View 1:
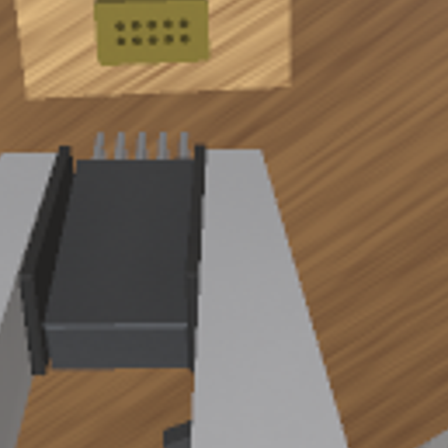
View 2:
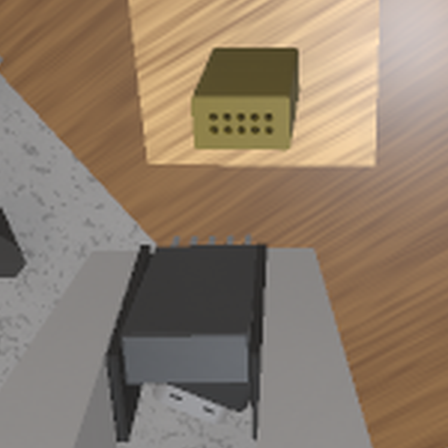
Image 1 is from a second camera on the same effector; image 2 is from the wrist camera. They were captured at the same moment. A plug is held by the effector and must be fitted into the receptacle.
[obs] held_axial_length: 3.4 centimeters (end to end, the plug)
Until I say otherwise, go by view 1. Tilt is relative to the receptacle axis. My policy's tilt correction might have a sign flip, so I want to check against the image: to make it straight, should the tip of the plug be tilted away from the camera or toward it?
The tip should be tilted away from the camera.
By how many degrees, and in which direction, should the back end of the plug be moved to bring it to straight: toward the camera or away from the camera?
10°, toward the camera
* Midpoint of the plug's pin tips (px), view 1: [143, 143]
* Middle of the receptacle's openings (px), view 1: [152, 32]
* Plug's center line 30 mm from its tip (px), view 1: [122, 316]
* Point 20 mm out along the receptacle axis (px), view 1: [151, 78]
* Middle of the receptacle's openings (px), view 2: [241, 123]
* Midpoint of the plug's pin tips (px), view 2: [213, 246]
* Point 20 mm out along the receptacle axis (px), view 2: [227, 171]
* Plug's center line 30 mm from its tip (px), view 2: [190, 341]
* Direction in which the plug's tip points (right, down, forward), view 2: [0.00, -0.36, 0.93]
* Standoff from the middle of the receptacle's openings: 43.4 mm
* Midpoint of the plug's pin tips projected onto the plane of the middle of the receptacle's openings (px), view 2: [246, 126]
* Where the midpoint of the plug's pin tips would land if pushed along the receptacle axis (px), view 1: [146, 29]
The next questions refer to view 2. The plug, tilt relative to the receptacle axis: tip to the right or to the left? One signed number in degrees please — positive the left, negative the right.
1
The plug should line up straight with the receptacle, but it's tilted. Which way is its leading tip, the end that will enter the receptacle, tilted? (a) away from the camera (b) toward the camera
a
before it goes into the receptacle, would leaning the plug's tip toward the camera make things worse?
no
